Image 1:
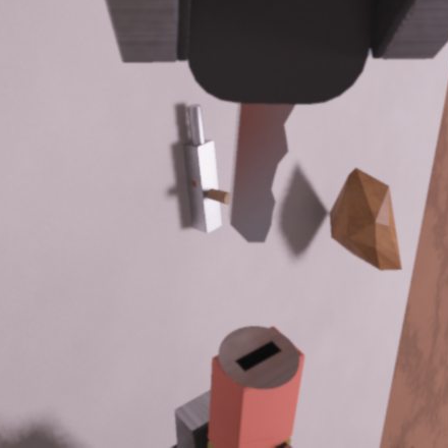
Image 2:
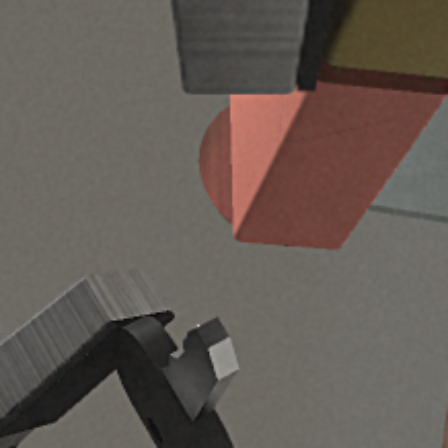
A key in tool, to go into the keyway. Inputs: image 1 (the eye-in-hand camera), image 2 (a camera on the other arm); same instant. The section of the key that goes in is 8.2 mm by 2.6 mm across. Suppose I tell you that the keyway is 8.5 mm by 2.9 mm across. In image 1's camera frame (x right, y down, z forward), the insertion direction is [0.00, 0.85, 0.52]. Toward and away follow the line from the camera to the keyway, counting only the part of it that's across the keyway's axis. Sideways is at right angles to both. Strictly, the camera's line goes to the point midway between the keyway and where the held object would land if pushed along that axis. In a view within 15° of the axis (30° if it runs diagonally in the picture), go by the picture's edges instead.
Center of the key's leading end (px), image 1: x=255, y=237
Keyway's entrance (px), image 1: x=258, y=355
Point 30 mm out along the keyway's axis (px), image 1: x=273, y=216
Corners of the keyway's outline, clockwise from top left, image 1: x=234, y=360, x=271, y=340, x=282, y=351, x=244, y=372
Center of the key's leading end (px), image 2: x=212, y=332
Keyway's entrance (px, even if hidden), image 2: x=284, y=168
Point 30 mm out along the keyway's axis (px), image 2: x=208, y=311
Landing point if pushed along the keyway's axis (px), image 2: x=284, y=204
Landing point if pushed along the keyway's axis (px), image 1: x=244, y=364
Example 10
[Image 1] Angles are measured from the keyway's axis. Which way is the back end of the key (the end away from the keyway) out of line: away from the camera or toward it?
Away from the camera
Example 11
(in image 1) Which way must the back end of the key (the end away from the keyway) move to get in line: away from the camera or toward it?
Toward it
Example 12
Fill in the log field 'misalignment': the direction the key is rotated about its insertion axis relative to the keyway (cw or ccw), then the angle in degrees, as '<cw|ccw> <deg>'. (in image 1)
cw 31
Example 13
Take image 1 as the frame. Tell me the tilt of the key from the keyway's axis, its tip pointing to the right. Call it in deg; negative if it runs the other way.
-1
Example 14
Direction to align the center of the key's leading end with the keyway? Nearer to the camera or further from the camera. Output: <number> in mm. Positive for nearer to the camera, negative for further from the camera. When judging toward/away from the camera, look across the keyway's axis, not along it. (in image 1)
-2.4
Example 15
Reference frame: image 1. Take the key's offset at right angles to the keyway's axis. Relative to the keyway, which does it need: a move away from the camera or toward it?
away
